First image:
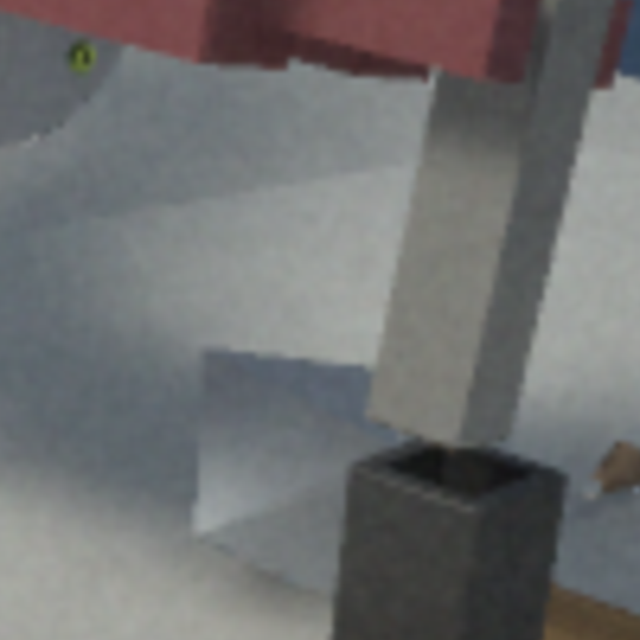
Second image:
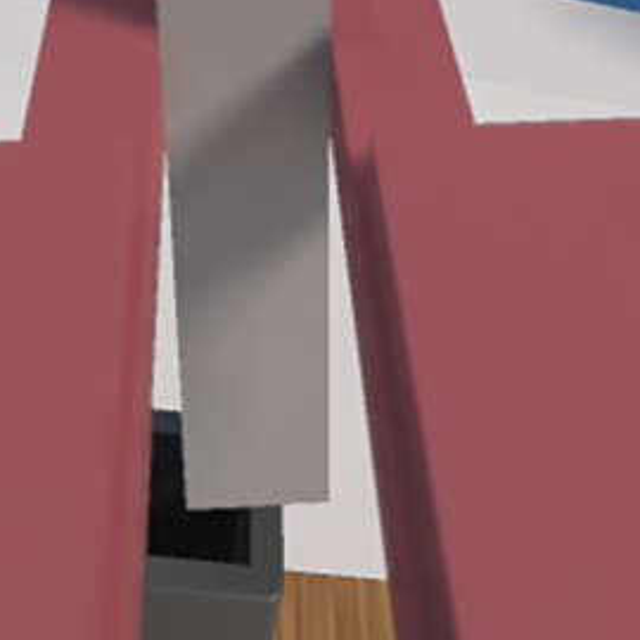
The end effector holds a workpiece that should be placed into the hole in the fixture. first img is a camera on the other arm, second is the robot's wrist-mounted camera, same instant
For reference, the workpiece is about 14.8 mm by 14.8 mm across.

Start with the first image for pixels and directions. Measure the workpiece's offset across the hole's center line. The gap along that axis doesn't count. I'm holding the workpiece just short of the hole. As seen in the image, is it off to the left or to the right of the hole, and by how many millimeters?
To the left, 3.9 mm
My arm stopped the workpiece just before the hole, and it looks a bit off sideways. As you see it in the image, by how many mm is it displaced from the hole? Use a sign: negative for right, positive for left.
+3.9 mm
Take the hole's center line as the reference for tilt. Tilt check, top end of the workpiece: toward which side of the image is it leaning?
Right
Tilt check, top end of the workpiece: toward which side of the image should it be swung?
Left
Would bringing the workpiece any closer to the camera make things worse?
Yes
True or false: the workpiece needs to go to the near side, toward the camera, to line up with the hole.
False
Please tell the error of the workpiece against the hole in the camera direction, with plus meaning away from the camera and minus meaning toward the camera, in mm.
-6.6 mm
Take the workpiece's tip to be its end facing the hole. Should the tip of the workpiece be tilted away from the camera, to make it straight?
Yes
